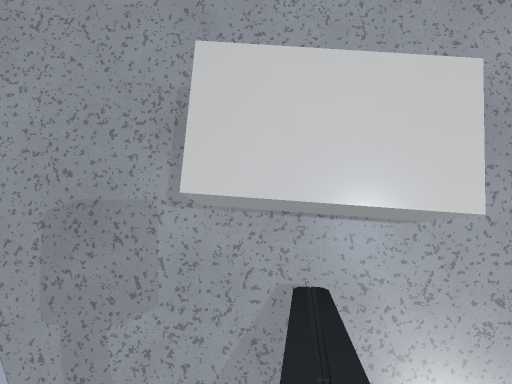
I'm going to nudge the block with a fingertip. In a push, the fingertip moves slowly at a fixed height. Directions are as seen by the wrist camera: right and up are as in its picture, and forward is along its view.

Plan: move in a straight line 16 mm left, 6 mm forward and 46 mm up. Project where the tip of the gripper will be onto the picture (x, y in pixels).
(267, 177)

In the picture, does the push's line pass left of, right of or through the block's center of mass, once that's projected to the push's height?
Left of it

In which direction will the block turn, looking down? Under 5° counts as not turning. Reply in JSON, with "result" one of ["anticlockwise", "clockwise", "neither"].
{"result": "clockwise"}

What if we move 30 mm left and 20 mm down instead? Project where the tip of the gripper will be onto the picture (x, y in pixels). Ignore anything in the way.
(234, 341)

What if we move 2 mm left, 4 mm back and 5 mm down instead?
(305, 307)

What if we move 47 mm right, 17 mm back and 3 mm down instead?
(452, 313)

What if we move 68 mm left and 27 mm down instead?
(138, 359)

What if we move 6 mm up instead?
(309, 276)
